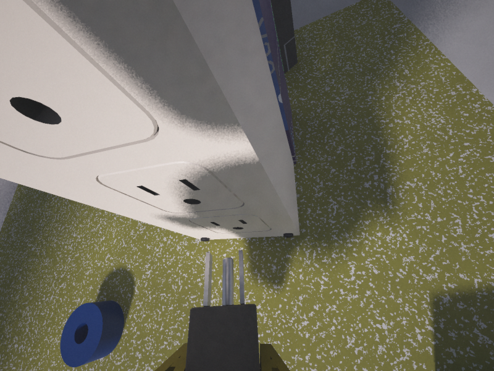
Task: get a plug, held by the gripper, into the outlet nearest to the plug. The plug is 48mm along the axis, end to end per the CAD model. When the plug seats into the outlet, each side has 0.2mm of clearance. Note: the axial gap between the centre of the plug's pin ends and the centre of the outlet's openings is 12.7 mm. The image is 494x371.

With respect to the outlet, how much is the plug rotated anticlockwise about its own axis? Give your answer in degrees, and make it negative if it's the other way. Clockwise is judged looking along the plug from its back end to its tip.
-17
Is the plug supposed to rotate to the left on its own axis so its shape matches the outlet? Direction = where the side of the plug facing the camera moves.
Yes
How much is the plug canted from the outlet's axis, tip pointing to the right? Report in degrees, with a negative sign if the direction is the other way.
-3
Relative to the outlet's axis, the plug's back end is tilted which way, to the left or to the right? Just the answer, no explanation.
Right
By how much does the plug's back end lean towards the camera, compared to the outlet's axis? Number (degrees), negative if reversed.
8
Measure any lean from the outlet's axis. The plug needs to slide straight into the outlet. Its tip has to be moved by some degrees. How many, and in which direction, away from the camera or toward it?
8 degrees, toward the camera.
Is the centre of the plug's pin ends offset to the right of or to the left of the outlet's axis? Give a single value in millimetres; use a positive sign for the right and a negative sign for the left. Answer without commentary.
-2.4
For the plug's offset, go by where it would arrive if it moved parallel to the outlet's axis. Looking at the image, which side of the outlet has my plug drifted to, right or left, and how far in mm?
Left, 2.4 mm
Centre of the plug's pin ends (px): (226, 255)
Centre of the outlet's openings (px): (233, 225)
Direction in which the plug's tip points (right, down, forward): [-0.05, -0.86, 0.51]
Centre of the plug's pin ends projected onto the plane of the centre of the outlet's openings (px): (228, 225)
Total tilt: 8 degrees
